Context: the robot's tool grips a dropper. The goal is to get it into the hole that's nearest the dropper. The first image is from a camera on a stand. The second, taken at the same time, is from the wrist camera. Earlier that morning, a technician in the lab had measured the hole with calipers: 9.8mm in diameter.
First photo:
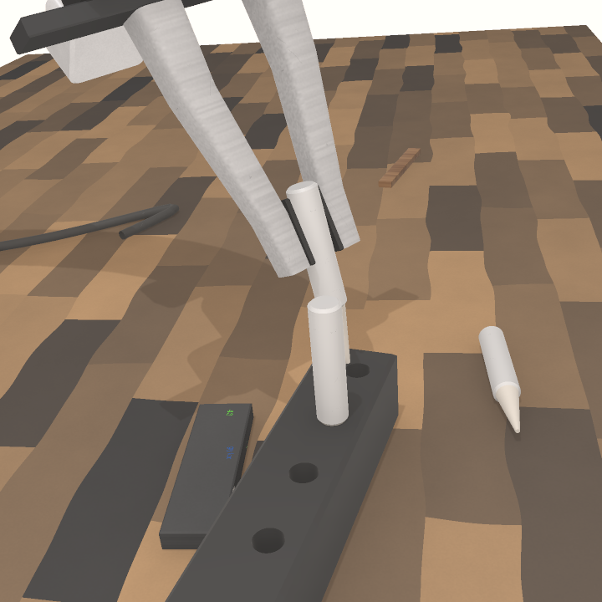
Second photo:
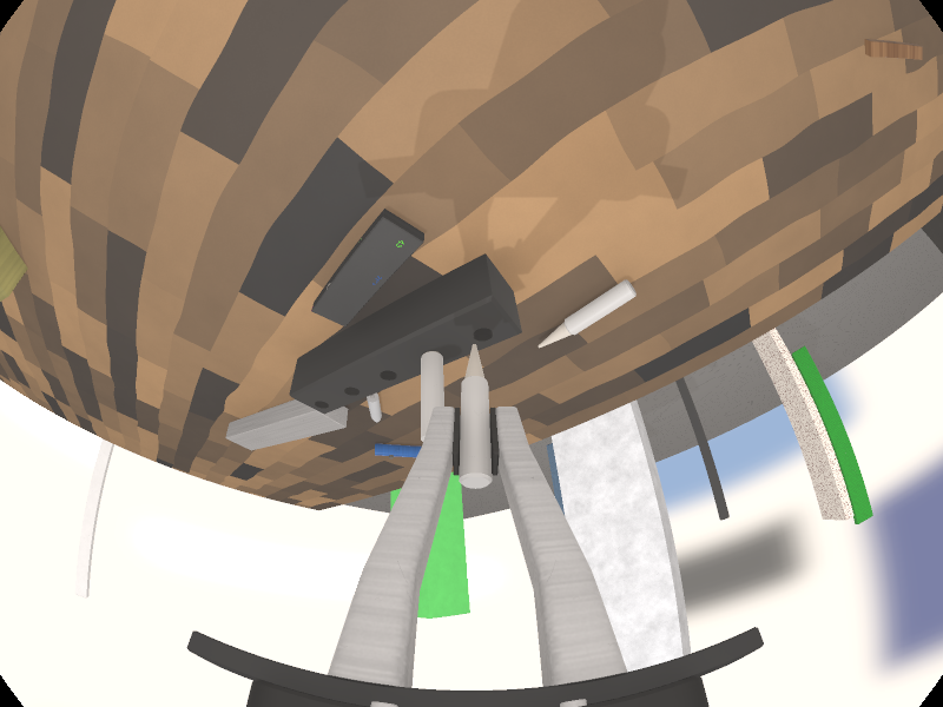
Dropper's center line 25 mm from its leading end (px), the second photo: (474, 385)
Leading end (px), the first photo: (347, 362)
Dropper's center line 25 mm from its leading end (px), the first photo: (332, 302)
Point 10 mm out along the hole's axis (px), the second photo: (484, 351)
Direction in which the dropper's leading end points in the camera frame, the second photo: [0.00, -0.68, 0.73]
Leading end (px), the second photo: (474, 345)

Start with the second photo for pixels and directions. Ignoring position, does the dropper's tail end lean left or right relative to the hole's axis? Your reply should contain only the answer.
Left

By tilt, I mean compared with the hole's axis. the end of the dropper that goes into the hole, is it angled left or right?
right
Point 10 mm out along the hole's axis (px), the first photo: (356, 348)
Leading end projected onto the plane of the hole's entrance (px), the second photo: (473, 335)
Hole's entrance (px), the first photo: (357, 370)

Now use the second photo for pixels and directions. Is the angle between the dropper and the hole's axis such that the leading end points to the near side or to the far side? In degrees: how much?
11° to the far side

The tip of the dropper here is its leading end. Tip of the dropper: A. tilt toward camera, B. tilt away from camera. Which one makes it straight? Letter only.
A
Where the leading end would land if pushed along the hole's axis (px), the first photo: (348, 375)
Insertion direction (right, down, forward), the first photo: [0.08, 0.87, 0.48]
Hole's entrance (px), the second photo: (483, 334)
